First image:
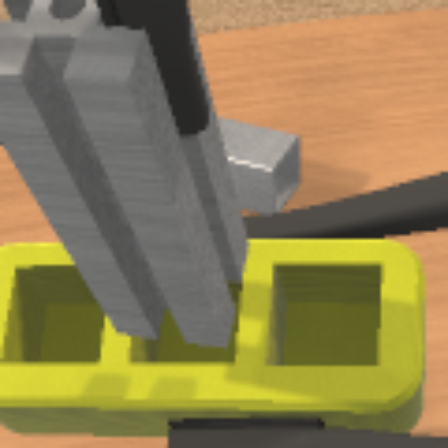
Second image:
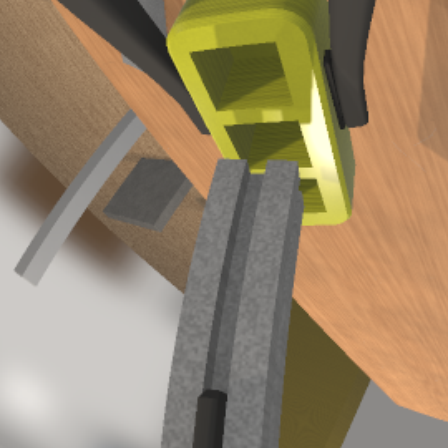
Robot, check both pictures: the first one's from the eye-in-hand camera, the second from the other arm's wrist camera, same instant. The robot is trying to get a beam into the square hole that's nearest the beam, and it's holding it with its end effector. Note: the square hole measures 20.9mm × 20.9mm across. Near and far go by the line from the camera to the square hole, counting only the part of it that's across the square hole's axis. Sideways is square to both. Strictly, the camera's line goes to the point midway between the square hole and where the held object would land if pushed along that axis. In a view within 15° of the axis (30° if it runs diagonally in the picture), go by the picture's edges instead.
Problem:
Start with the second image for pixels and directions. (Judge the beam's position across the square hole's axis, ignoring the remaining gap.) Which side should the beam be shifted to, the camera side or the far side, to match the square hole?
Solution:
The far side, 3 mm.
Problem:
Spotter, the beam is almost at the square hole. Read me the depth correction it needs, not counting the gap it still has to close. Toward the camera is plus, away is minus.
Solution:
-3 mm
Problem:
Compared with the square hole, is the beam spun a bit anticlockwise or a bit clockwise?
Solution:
clockwise
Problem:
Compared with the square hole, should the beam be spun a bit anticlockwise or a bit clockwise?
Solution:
anticlockwise
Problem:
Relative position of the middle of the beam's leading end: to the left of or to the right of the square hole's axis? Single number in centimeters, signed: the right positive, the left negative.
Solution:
0.0
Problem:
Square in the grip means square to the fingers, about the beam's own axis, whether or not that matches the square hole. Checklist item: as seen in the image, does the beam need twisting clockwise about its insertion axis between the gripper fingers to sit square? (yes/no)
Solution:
No
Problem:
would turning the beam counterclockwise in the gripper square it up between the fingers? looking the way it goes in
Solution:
yes
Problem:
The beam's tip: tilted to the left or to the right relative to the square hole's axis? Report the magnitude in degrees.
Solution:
1° right
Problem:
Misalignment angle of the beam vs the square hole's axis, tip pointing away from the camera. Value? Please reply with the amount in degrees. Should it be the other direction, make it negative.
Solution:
2
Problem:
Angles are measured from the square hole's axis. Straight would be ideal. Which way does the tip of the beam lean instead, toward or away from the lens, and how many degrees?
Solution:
Away from the lens, 2°
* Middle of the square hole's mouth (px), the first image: (186,312)
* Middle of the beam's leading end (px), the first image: (183,288)
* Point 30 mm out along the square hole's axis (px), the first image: (146,244)
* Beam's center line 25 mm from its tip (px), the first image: (156,224)
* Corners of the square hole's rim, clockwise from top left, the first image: (140,263), (244,262), (235,364), (127,364)
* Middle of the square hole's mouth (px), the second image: (269,146)
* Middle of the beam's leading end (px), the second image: (263,183)
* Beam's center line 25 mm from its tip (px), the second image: (246,271)
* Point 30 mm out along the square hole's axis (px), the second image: (252,243)
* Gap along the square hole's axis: 1.4 cm
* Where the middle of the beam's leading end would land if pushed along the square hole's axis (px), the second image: (271,140)
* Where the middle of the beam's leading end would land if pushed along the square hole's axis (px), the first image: (200,319)
